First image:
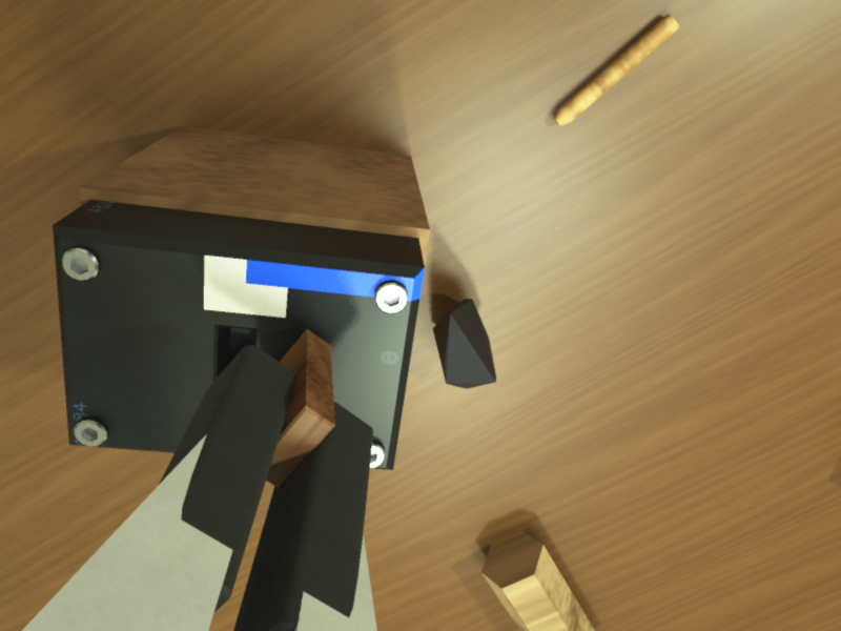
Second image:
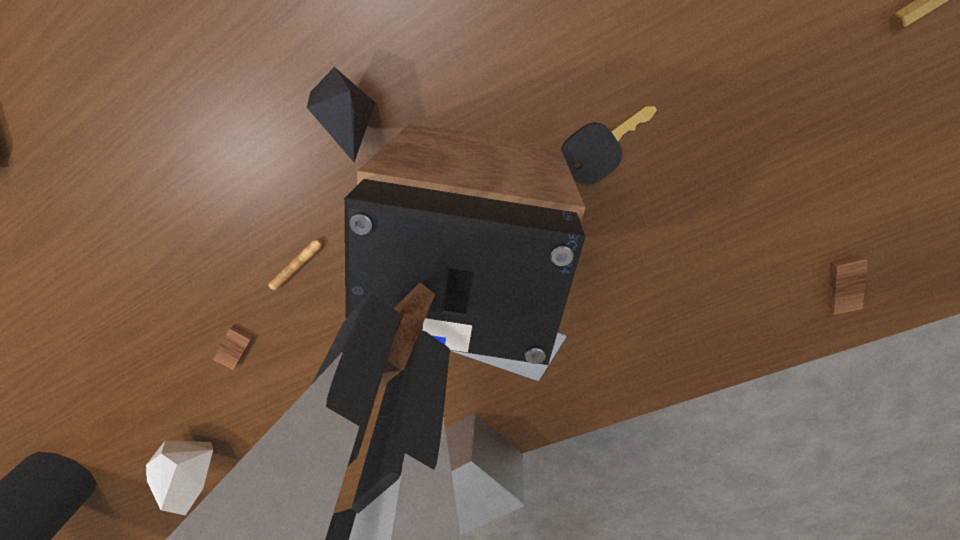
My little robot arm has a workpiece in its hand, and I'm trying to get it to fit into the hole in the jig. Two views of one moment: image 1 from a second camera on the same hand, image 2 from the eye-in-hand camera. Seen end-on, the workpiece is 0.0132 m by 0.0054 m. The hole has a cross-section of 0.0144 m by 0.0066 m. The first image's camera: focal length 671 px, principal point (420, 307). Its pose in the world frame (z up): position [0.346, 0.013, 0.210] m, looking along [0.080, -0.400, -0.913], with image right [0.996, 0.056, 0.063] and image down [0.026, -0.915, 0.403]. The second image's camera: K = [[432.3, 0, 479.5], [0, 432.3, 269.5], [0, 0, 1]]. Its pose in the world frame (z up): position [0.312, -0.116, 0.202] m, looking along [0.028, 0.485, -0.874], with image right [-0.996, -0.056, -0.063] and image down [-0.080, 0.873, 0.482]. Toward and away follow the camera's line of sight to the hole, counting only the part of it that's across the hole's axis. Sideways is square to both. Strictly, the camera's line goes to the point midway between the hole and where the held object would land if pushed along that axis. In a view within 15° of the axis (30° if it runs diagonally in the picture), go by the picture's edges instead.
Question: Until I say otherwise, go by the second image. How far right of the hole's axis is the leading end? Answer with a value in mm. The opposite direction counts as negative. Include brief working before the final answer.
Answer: Leading end at (414, 300), hole at (457, 293)
Gap along the axis ≈ 2.7 mm
Pushed straight in, it lands at (416, 295)
Its miss has a component of 38.6 px left
Scale that way ≈ 3.46 px/mm
Offset = 38.6 / 3.46 = 11.2 mm
Answer: -11.2
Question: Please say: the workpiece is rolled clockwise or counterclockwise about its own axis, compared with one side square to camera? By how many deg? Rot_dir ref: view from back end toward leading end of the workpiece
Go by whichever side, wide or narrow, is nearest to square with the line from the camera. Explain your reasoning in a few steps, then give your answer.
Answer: Across its leading end, its midline runs from (407, 294) to (421, 305)
Square to the camera, that would run from (405, 296) to (423, 304)
So it's rolled about 17° clockwise
Answer: clockwise, 17°
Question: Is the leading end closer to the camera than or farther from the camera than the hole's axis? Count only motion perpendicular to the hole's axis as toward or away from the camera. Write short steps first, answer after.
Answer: The second image: leading end at (414, 300), hole at (457, 293)
The first image: leading end at (296, 362), hole at (234, 363)
Let g be the gap along the axis, d the offset away from the second image's camera, and s the offset to the right in the second image
s ≈ -11.2 mm
In the second image it looks 4.5 mm out along the axis: 0.54 g + 0.84 d + 0.07 s = 4.5
In the first image it looks -4.0 mm out along the axis: 0.51 g - 0.85 d + 0.13 s = -4.0
Solving: g = 2.7 mm, d = 4.6 mm
Answer: farther
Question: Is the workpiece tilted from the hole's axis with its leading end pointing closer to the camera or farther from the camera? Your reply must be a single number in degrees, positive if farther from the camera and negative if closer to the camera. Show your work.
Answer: If it were straight, the workpiece would be seen about 35° from end-on
It's seen about 40° from end-on
Its back end leans 40 - 35 = 5° farther from the camera, so its leading end points closer to the camera
Answer: -5
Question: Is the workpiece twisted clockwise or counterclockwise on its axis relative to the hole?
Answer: clockwise
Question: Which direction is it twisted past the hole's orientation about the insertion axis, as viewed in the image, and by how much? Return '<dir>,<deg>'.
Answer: clockwise,33
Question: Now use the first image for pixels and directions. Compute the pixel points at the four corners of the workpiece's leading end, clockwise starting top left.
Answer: (307, 328), (330, 344), (286, 395), (263, 380)
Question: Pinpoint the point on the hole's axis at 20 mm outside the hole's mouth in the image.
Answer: (211, 423)
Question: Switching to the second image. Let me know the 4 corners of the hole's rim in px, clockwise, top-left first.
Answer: (448, 269), (471, 273), (465, 315), (443, 311)
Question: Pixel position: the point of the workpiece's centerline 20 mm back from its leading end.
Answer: (392, 348)
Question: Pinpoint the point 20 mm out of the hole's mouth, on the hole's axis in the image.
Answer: (448, 335)
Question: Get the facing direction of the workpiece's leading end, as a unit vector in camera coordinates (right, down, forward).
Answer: [0.15, -0.53, 0.83]
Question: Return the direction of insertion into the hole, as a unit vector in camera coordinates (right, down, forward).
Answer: [0.06, -0.48, 0.87]
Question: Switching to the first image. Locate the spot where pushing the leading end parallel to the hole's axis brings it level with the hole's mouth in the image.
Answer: (298, 355)
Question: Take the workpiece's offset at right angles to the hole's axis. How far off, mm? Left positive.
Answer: -10.8 mm
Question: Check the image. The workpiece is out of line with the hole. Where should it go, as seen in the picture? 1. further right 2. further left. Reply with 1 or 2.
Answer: 2
